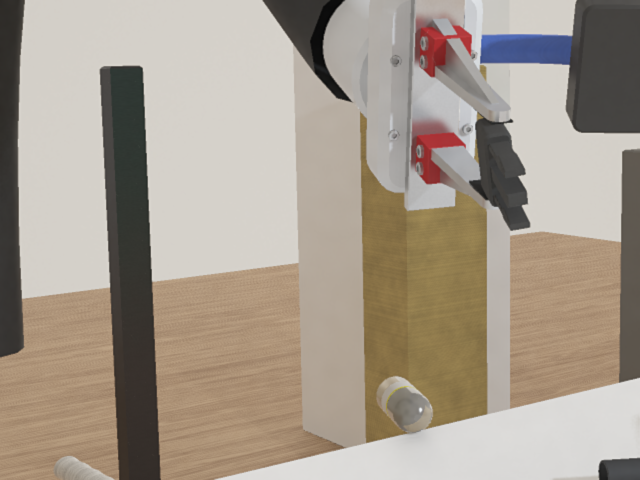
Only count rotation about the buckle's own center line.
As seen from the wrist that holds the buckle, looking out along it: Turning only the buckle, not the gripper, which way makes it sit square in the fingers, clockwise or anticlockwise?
anticlockwise

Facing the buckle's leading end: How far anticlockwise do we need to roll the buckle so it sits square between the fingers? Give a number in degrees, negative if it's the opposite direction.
-9.1

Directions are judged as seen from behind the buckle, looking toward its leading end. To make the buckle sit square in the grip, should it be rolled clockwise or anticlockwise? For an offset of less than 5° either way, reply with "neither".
anticlockwise
